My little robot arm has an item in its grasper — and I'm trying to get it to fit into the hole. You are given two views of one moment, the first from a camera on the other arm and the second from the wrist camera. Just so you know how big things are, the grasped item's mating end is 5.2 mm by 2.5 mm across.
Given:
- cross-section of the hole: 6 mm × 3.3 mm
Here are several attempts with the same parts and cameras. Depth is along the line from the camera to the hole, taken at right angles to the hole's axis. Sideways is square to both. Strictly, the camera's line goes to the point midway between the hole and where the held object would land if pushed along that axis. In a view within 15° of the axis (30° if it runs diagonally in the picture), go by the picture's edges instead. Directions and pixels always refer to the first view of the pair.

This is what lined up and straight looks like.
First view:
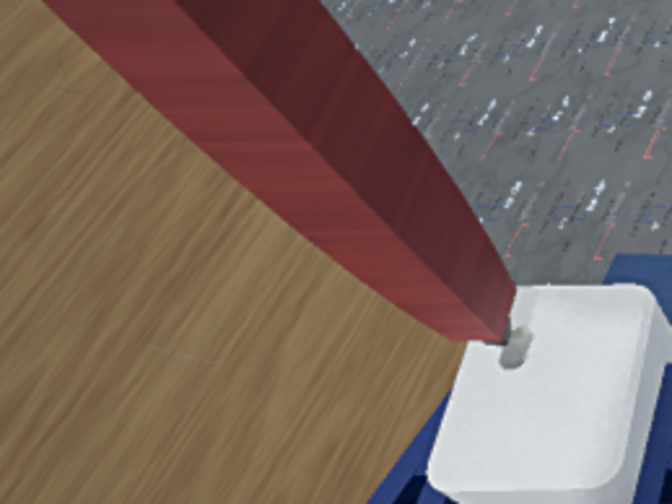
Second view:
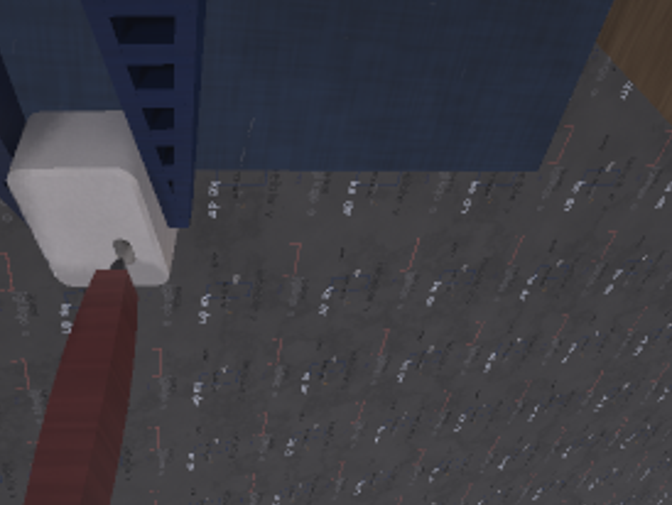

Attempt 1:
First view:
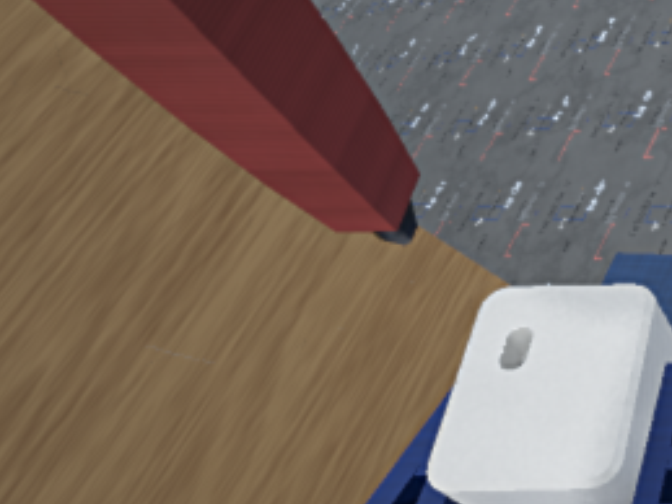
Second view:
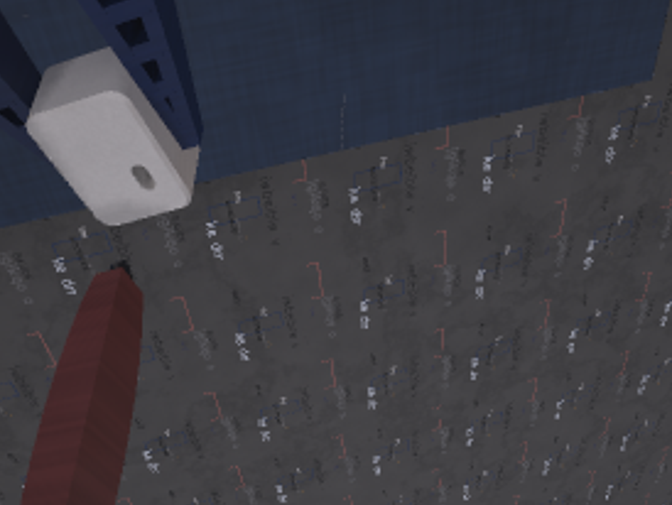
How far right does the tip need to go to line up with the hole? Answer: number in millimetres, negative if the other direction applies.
0
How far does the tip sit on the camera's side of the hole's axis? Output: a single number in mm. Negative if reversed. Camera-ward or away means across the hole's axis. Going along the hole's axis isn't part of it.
0
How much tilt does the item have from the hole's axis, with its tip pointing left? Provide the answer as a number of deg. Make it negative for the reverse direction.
0
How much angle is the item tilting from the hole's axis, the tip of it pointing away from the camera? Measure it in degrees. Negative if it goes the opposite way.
0

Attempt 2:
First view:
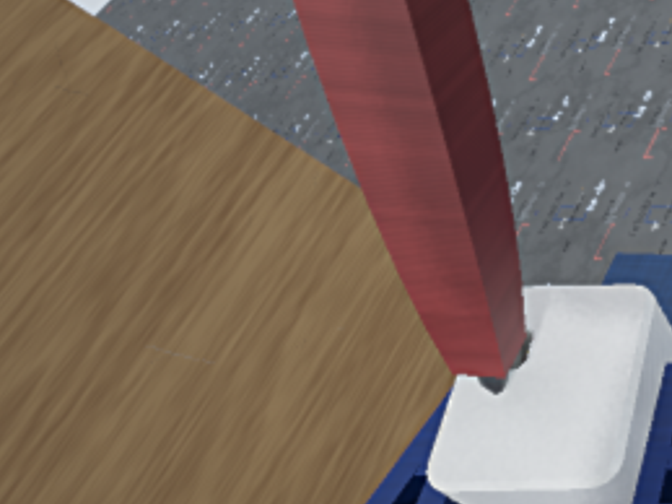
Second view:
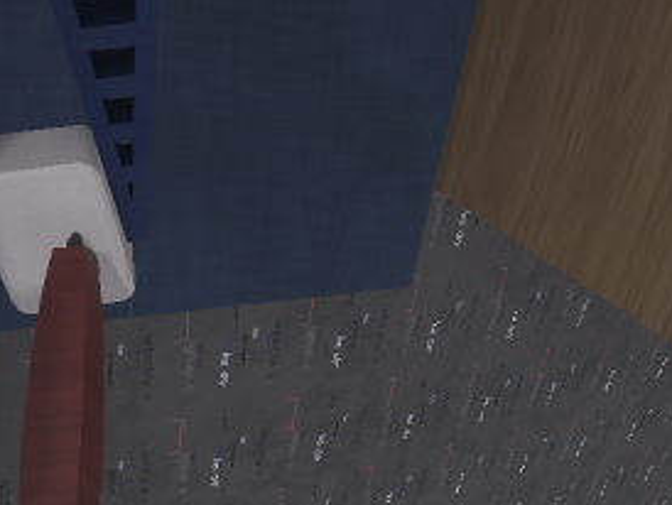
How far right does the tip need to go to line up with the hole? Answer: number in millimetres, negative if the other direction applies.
4
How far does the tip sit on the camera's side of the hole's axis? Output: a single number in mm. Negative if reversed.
4
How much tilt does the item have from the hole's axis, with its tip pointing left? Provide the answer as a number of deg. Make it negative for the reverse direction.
19
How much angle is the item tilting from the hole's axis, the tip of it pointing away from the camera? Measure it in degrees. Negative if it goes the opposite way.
-7

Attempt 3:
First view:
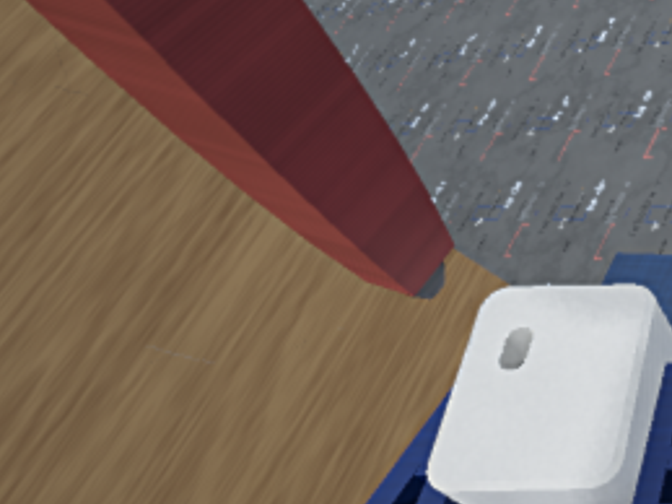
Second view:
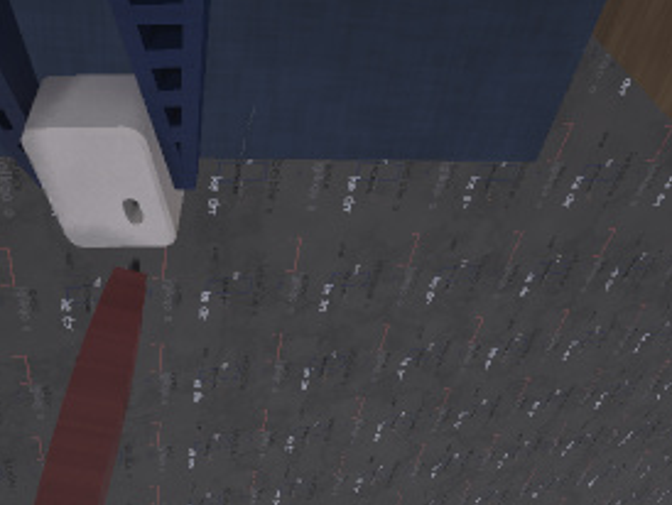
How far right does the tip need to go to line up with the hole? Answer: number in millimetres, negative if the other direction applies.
2
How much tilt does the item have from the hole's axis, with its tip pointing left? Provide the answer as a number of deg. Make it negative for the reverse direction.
2
